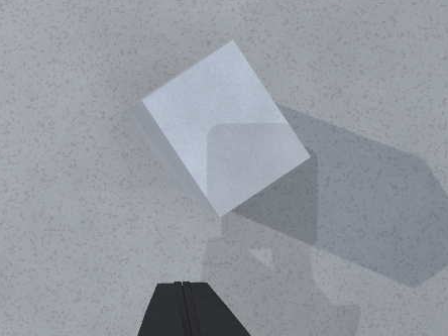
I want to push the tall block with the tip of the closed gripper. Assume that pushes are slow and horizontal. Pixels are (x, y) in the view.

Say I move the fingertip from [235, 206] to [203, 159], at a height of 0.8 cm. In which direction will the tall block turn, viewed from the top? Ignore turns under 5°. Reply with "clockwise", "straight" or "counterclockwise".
straight

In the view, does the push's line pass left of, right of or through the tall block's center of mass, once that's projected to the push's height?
Through it

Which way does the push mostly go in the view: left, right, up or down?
up
